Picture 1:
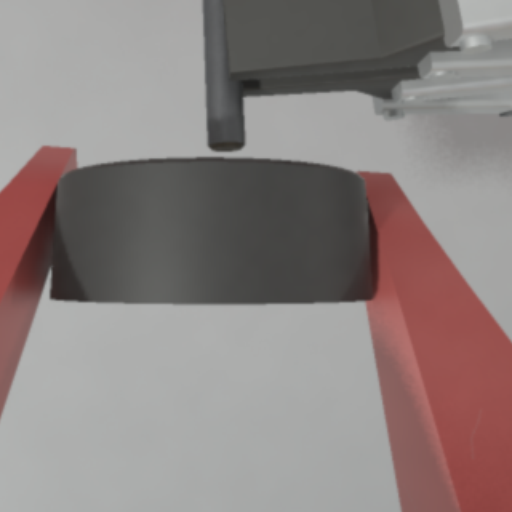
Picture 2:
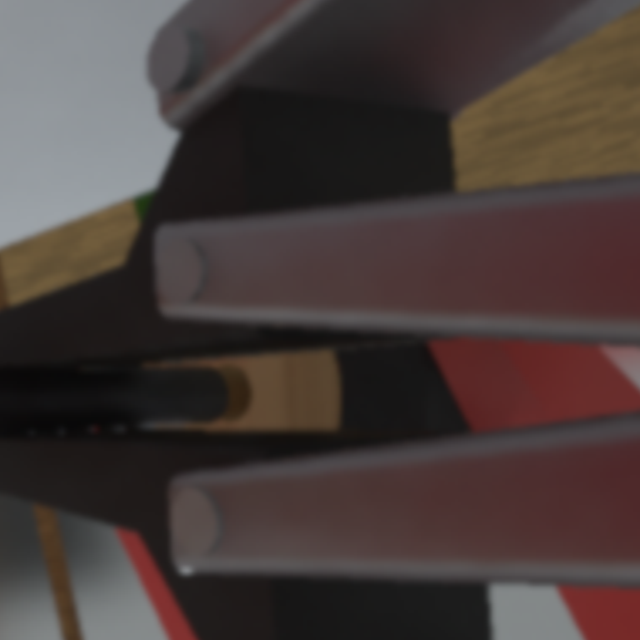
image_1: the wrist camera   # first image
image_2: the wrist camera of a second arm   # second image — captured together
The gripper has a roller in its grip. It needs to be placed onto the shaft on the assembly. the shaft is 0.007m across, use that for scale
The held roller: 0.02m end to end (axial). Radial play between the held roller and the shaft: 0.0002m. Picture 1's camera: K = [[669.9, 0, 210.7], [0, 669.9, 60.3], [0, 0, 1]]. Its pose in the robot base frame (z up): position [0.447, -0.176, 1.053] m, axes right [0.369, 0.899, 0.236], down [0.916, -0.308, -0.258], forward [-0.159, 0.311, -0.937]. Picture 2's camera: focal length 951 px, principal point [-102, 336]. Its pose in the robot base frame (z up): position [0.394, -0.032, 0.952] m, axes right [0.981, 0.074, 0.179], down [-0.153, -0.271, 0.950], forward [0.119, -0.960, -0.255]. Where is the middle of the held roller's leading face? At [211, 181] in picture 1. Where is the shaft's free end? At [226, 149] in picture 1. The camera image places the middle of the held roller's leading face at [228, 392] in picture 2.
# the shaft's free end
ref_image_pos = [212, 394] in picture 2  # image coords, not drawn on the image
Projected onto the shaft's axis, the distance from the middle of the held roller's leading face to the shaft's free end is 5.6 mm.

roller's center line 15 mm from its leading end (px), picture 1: [211, 269]
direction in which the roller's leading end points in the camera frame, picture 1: [0.00, -0.95, 0.31]
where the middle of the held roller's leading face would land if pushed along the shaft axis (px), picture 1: [210, 150]
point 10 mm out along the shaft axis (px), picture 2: [272, 392]
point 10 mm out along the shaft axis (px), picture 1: [229, 205]

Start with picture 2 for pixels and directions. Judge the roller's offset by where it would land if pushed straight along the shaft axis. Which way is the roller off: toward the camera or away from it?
Away from the camera, 2.9 mm.
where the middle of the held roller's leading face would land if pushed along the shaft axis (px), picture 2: [194, 394]

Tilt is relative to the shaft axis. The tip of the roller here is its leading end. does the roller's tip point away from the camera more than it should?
no

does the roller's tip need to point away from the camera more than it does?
yes
